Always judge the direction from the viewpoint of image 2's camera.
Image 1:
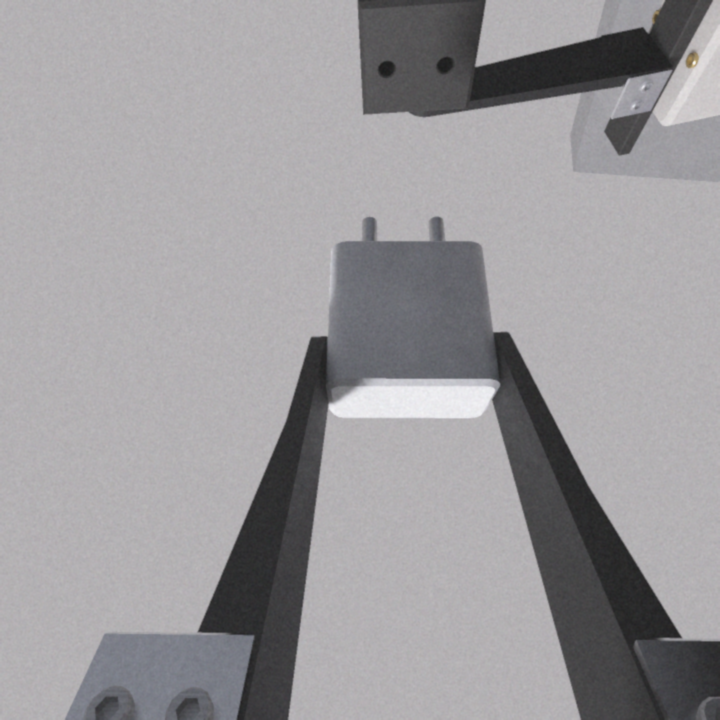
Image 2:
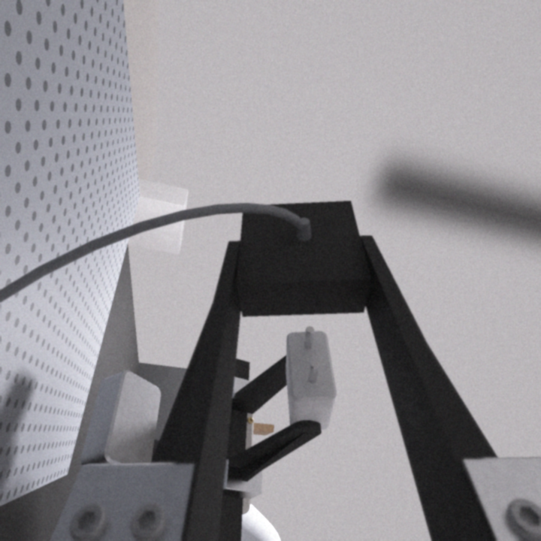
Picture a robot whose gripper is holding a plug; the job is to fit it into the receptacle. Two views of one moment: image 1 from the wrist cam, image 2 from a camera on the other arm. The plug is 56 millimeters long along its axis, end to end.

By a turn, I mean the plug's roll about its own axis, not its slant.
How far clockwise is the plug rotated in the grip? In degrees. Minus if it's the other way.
-3
